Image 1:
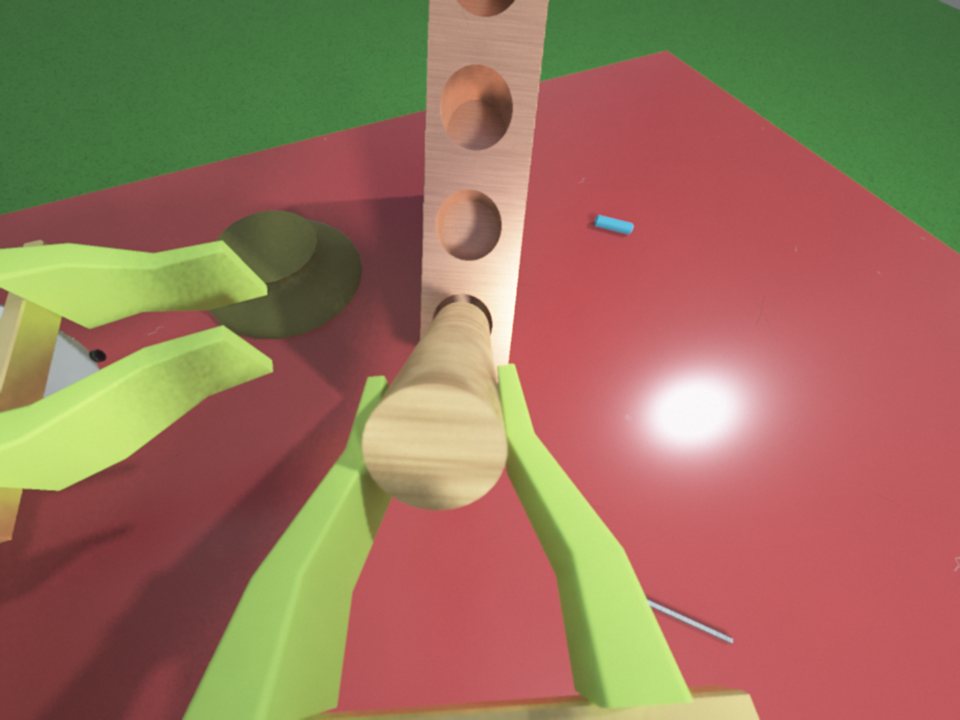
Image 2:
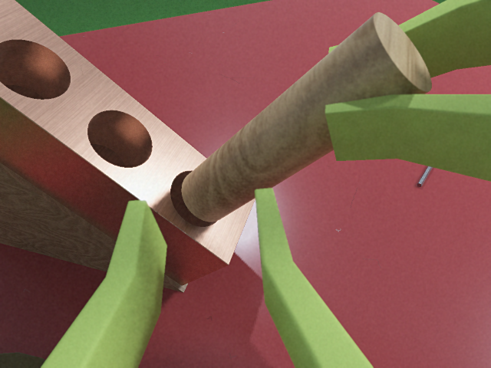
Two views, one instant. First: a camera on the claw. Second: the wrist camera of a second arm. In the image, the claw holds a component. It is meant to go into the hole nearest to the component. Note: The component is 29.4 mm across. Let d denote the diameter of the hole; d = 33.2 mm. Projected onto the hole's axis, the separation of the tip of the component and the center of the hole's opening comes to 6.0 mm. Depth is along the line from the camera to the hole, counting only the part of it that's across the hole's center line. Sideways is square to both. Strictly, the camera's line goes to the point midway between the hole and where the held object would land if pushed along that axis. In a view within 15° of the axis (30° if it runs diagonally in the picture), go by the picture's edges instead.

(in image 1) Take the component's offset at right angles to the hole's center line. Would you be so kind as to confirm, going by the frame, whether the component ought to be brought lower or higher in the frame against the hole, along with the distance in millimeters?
Higher, 1.7 mm

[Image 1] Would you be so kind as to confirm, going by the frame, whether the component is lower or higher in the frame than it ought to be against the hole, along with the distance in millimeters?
Lower, 1.7 mm

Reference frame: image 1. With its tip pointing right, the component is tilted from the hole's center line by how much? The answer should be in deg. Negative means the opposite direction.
0
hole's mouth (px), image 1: (462, 324)
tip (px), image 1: (461, 330)
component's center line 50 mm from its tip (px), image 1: (455, 357)
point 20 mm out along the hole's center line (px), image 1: (460, 332)
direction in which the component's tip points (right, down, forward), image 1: [-0.01, -0.30, 0.95]
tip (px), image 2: (206, 195)
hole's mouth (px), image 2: (198, 197)
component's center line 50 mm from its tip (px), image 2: (266, 151)
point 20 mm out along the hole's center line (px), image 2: (218, 182)
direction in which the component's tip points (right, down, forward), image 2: [-0.60, 0.40, 0.69]
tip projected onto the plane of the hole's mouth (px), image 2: (200, 200)
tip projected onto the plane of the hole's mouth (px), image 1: (461, 327)
